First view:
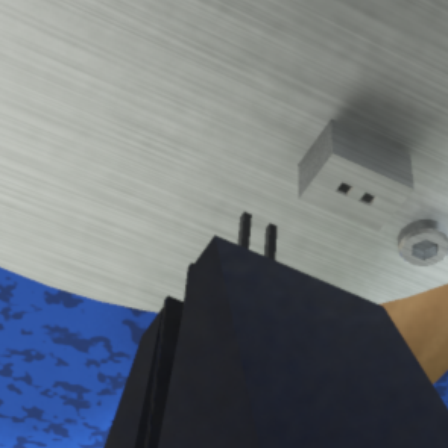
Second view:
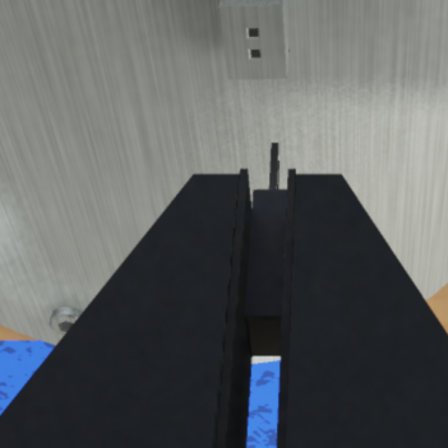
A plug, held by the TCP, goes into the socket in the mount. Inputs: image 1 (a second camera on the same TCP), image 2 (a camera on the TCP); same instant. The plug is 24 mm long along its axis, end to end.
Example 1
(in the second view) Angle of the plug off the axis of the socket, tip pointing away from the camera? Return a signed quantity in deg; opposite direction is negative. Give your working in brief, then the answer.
Tip at (275, 154)
20 mm back along its center line: (268, 306)
If it were straight, that would be at (266, 300)
The difference has a component of 5.5 px farther from the camera
At about 6.97 px/mm, that's 5.5 / 6.97 = 0.8 mm
Its tail end leans asin(0.8 / 20) = 2° that way, so its tip points closer to the camera
Answer: -2
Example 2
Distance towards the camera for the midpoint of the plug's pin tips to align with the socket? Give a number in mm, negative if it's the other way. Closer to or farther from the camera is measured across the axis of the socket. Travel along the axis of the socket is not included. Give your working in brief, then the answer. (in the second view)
The second view: tip at (275, 154), socket at (254, 44)
The first view: tip at (258, 221), socket at (356, 194)
Let g be the gap along the axis, d the offset away from the second view's camera, and s the offset to the right in the second view
s ≈ 3.1 mm
In the second view it looks 10.9 mm out along the axis: 0.57 g + 0.82 d - 0.02 s = 10.9
In the first view it looks 1.8 mm out along the axis: 0.67 g - 0.49 d + 0.55 s = 1.8
Solving: g = 6.6 mm, d = 8.8 mm
Answer: +8.8
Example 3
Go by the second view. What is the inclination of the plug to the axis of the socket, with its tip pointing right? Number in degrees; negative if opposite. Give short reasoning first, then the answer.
Tip at (275, 154)
20 mm back along its center line: (268, 306)
If it were straight, that would be at (266, 300)
The difference has a component of 2.1 px right
At about 11.04 px/mm, that's 2.1 / 11.04 = 0.2 mm
Its tail end leans asin(0.2 / 20) = 1° that way, so its tip points left
Answer: -1
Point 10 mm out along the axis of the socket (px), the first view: (361, 271)
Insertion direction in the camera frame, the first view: [-0.03, -0.78, 0.63]
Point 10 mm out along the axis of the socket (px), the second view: (248, 105)
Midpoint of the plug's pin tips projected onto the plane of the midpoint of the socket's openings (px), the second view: (277, 114)
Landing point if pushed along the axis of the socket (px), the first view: (259, 171)
